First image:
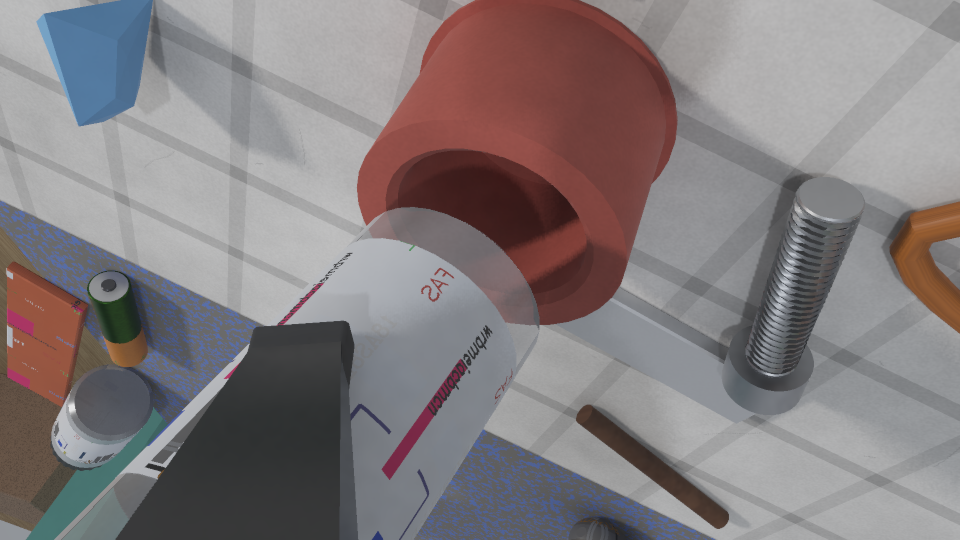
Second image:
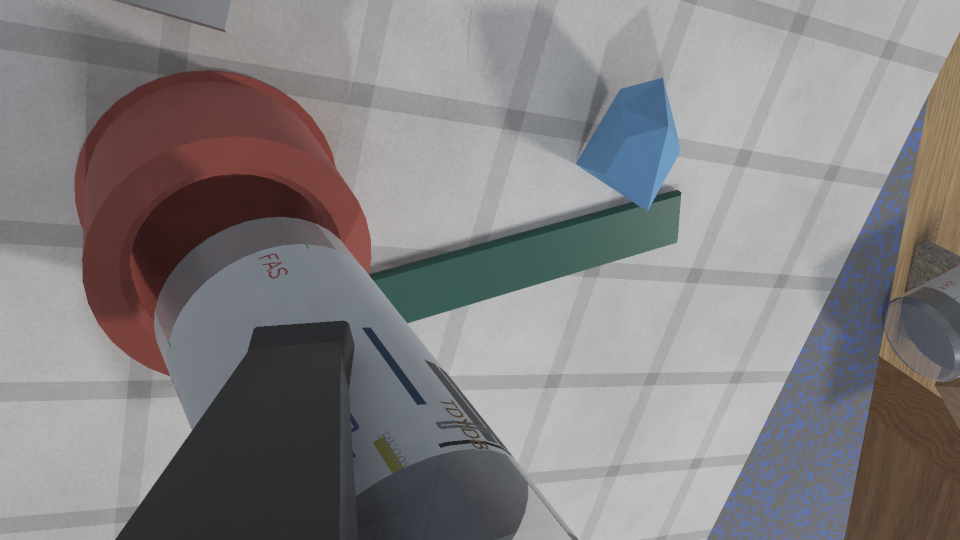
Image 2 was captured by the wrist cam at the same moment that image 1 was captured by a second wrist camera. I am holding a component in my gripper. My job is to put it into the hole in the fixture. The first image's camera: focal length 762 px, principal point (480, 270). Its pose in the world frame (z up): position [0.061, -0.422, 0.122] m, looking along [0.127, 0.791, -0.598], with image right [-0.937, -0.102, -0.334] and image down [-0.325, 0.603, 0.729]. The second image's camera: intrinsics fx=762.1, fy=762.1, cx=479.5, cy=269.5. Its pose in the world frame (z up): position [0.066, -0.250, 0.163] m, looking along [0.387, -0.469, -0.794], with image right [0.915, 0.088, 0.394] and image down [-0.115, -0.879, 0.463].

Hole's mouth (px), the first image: (486, 234)
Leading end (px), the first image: (451, 286)
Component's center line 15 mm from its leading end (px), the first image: (404, 345)
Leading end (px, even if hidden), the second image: (258, 300)
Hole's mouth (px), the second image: (237, 269)
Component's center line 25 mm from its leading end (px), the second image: (313, 394)
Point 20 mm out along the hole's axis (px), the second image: (255, 326)
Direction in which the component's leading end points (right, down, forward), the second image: [-0.52, -0.53, 0.67]
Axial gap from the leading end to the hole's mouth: 12.7 mm
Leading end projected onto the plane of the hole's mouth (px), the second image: (247, 265)
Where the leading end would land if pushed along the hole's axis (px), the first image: (477, 233)
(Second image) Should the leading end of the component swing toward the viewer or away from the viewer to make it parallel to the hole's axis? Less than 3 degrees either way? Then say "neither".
Away
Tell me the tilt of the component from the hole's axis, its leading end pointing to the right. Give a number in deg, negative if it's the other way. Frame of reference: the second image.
-7.6
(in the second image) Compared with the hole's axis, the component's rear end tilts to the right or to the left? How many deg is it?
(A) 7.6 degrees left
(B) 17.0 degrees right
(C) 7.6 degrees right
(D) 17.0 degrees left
C
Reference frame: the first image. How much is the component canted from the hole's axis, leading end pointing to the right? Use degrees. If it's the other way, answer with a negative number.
10.0
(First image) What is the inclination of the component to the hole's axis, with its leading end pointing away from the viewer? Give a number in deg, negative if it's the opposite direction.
4.4
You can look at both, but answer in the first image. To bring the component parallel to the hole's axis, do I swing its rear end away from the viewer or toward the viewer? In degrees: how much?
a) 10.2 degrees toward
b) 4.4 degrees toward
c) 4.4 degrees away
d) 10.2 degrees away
c
